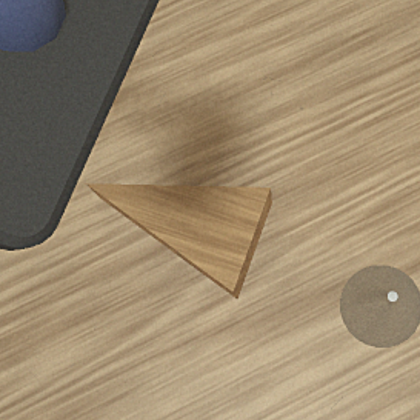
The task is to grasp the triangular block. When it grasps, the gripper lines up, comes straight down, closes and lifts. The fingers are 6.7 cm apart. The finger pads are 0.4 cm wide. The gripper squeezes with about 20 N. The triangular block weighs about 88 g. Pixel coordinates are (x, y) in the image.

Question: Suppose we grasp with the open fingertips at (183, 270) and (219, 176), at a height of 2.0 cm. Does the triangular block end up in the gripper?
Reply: Yes.
